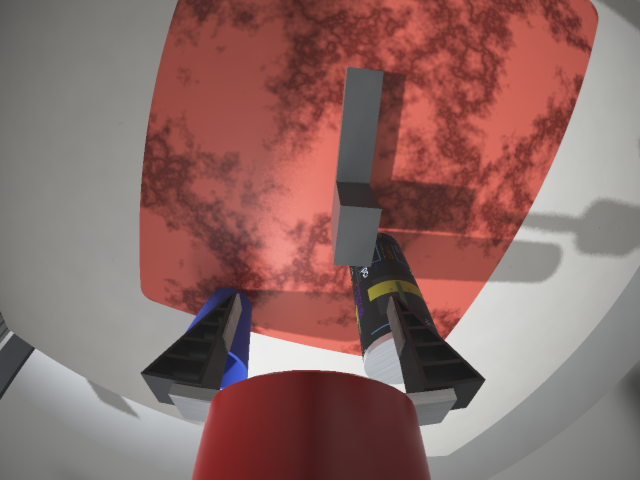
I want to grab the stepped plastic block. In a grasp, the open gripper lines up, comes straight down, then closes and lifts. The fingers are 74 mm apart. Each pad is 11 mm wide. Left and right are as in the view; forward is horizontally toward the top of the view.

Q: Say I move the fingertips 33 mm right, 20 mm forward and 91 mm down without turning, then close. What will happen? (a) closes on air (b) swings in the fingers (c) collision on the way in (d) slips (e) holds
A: e
